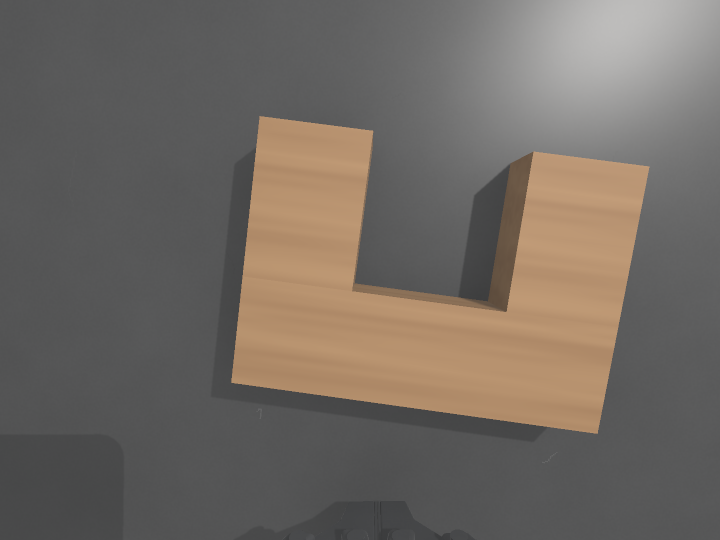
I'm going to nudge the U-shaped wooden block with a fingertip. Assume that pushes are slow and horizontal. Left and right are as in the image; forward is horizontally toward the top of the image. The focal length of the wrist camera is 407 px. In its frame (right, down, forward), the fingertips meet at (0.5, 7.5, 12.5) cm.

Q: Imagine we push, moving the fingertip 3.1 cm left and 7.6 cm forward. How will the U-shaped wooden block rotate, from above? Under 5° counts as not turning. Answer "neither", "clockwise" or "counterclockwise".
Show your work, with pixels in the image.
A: The push goes from (377, 515) to (273, 268).
In the image, it goes mostly up.
The center of mass is at (425, 291).
The push's line passes left of the center of mass.
Pushing up, left of the center of mass, turns it clockwise.
Answer: clockwise
